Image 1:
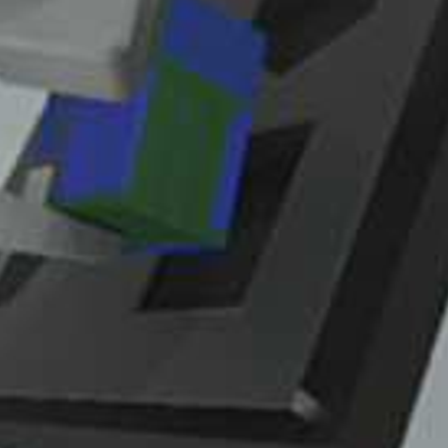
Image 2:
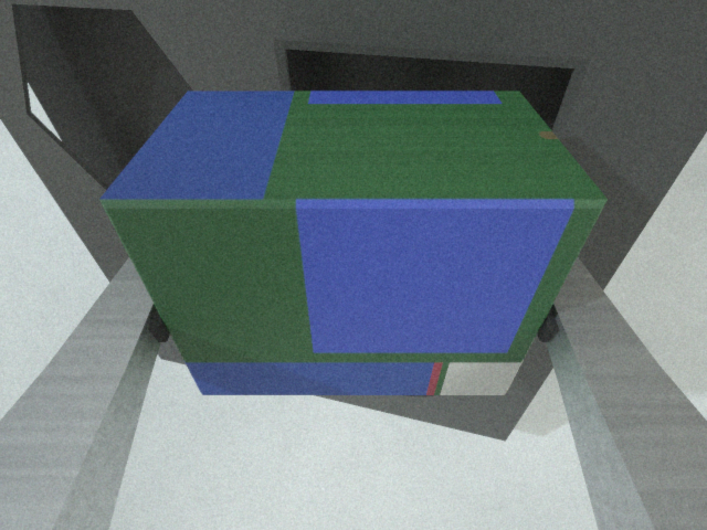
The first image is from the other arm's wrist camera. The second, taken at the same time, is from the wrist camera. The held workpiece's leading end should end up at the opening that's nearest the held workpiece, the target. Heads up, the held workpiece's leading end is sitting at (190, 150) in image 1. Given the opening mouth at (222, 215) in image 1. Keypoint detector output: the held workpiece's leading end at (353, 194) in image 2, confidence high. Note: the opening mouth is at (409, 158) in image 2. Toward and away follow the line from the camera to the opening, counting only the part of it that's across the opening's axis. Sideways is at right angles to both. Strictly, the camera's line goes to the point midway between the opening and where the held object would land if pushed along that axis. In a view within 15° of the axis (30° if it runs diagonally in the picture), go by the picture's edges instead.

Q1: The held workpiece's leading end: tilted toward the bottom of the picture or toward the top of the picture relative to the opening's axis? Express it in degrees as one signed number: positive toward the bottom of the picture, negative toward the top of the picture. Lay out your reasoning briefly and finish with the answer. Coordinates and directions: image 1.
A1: Leading end at (190, 150)
30 mm back along its center line: (107, 110)
If it were straight, that would be at (114, 85)
The difference has a component of 22.9 px toward the bottom of the picture
At about 3.81 px/mm, that's 22.9 / 3.81 = 6.0 mm
Its back end leans asin(6.0 / 30) = 12° that way, so its leading end points toward the top of the picture
So: -12

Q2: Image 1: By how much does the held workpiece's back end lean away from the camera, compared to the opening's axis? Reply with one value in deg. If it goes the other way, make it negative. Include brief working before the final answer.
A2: If it were straight, the held workpiece would be seen about 62° from end-on
It's seen about 54° from end-on
Its back end leans 62 - 54 = 8° nearer to the camera, so its leading end points further from the camera
So: -8

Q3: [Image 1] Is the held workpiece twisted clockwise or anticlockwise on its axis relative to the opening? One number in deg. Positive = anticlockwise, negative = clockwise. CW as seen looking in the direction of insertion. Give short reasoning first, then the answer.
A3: Across its leading end, its midline runs from (169, 249) to (210, 54)
Matched to the opening, that would run from (170, 249) to (210, 54)
So it's rolled about 1° clockwise
So: -1

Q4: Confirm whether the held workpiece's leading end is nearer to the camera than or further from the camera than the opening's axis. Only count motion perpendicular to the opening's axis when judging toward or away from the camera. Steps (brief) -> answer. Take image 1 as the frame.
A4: Image 1: leading end at (190, 150), opening at (222, 215)
Image 2: leading end at (353, 194), opening at (409, 158)
Let g be the gap along the axis, d the offset away from image 1's camera, and s the offset downward in image 1
s ≈ -8.5 mm
In image 1 it looks 18.2 mm out along the axis: 0.85 g + 0.52 d + 0.01 s = 18.2
In image 2 it looks 10.6 mm out along the axis: 0.51 g + 0.81 d + 0.3 s = 10.6
Solving: g = 18.8 mm, d = 4.4 mm
So: Further
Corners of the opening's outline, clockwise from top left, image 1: (207, 140), (315, 116), (239, 305), (131, 310)
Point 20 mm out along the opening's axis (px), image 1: (173, 176)
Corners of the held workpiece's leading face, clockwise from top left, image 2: (194, 93), (512, 93), (465, 266), (241, 266)
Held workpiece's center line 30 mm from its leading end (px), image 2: (353, 296)
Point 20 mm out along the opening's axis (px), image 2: (395, 206)
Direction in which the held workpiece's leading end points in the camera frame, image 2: [0.00, -0.69, 0.73]
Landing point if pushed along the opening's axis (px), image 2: (371, 152)
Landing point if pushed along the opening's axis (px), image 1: (235, 187)
